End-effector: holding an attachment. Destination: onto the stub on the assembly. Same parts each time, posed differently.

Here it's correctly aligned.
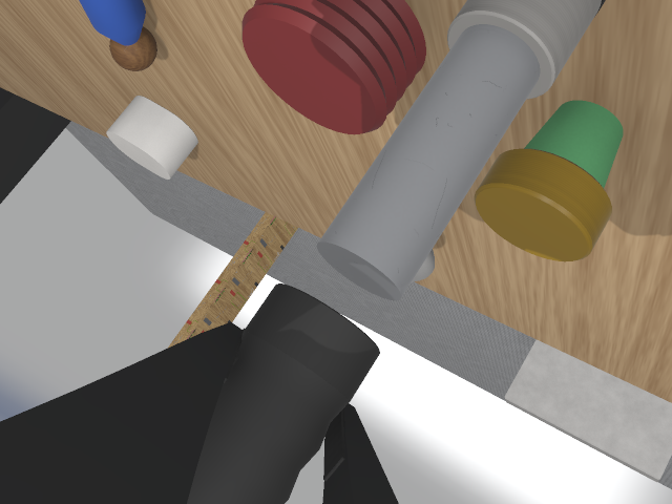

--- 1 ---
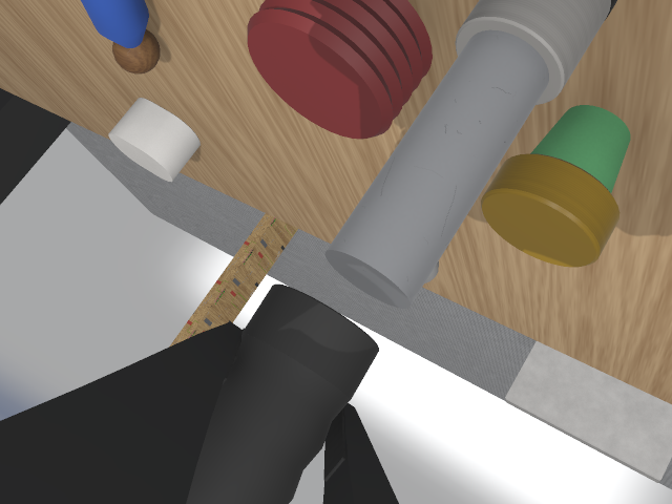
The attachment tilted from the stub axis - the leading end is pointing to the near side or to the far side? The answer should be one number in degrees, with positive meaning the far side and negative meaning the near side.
-0.3
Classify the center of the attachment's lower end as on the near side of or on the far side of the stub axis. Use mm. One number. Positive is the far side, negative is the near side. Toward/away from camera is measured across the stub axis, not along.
0.7
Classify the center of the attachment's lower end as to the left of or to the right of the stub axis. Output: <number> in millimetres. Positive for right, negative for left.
-3.0
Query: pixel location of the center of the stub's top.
(367,279)

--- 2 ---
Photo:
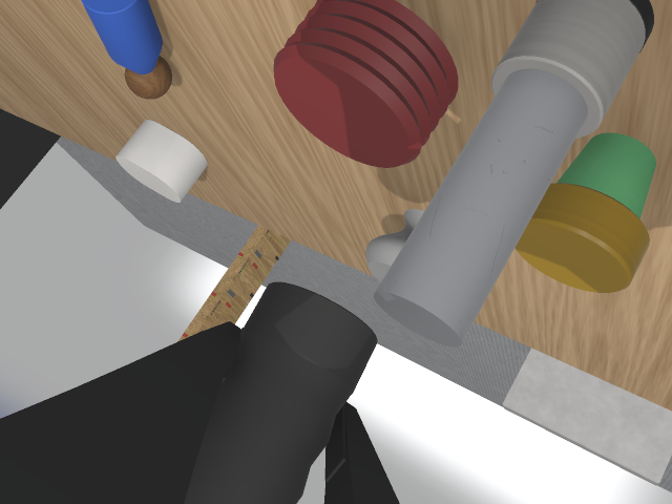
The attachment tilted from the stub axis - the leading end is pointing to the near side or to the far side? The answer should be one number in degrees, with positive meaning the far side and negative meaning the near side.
3.2
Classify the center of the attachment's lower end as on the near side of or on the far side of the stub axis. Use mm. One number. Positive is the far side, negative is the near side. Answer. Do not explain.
-1.0
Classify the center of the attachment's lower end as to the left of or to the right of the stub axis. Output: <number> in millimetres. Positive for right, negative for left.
-18.0
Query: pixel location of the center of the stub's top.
(416,319)

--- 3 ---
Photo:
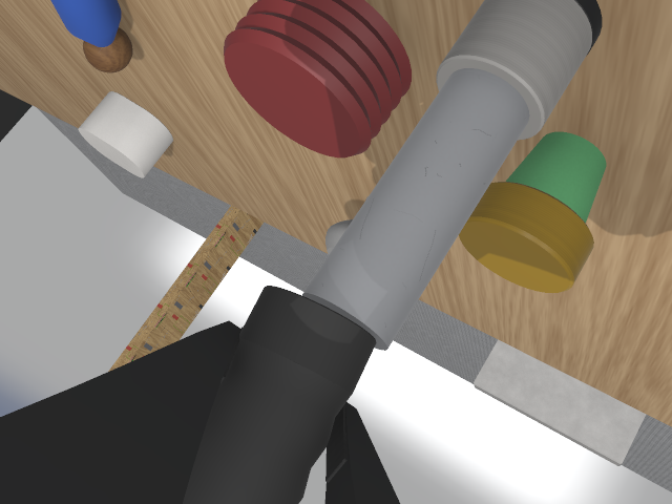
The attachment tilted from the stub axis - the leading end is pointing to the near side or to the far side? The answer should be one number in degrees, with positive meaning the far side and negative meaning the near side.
-1.7
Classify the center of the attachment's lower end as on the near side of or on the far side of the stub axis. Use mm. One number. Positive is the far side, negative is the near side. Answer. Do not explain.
-1.4
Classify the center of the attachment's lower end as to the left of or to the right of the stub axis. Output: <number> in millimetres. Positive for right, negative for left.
-5.2
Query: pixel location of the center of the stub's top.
(344,322)

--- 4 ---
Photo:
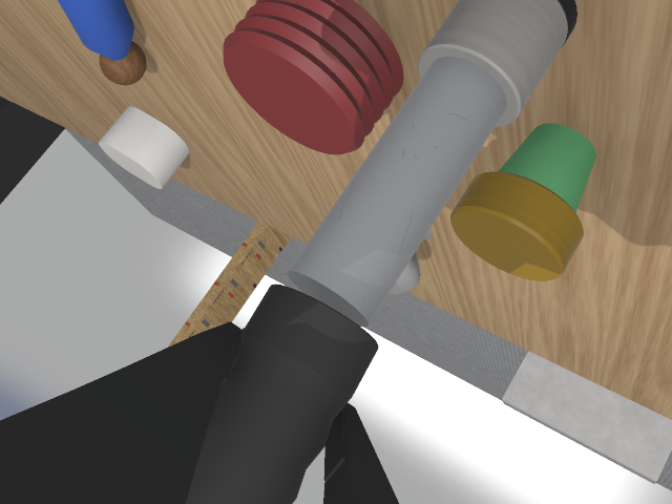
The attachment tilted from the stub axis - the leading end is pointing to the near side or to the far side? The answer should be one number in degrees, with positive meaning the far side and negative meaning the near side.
0.0
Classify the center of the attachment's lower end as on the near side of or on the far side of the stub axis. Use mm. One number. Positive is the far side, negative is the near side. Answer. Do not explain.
-6.2
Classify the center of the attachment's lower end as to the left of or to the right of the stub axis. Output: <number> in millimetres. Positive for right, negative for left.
1.5
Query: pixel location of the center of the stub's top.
(327,299)

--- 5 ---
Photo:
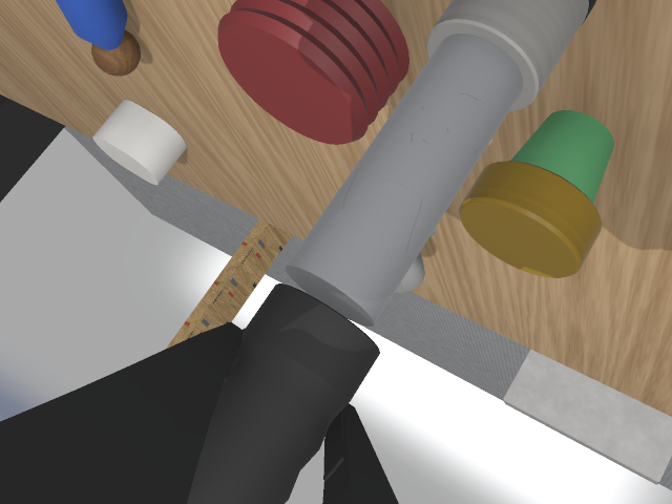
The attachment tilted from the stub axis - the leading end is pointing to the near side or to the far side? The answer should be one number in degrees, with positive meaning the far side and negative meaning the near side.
0.0
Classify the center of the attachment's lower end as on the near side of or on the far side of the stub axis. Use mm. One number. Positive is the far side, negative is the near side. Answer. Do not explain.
6.0
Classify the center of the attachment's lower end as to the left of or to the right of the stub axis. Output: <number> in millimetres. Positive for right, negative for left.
2.3
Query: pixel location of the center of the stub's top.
(329,296)

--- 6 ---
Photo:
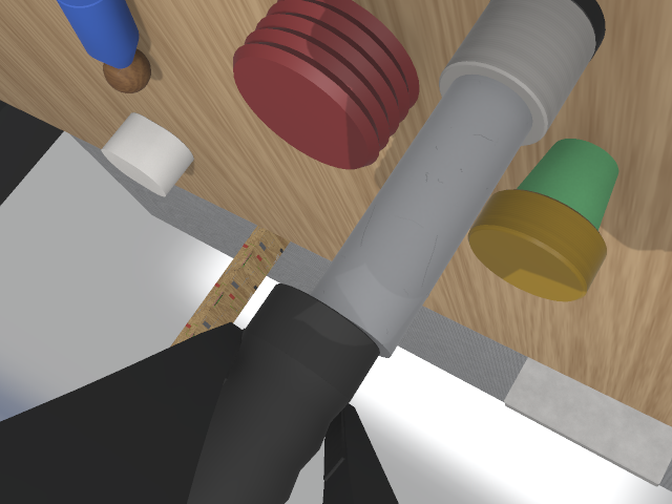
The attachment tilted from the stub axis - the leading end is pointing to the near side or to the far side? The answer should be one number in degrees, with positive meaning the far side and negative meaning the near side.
0.0
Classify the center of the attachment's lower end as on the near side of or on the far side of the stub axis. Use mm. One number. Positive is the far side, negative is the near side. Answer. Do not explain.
-0.8
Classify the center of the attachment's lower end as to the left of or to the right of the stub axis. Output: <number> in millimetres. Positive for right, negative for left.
-4.8
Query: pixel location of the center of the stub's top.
(347,329)

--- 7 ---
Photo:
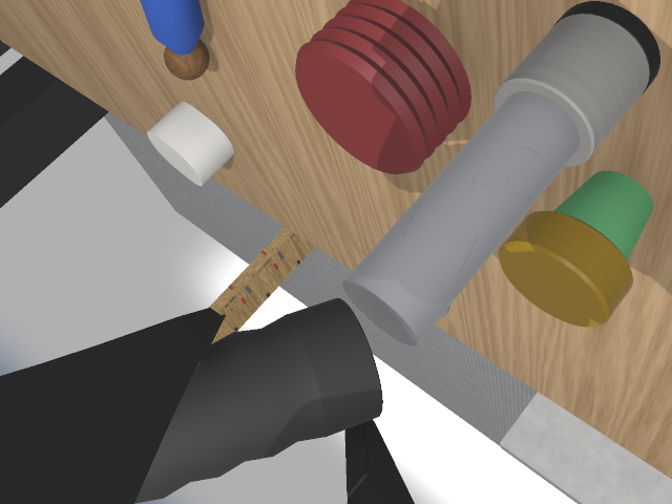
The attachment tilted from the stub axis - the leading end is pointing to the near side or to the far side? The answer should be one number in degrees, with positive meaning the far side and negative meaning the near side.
5.3
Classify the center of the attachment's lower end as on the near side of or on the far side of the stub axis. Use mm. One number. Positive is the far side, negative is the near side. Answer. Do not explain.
-4.5
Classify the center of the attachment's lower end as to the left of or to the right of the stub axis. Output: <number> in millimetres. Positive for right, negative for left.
2.4
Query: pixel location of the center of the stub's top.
(379,313)
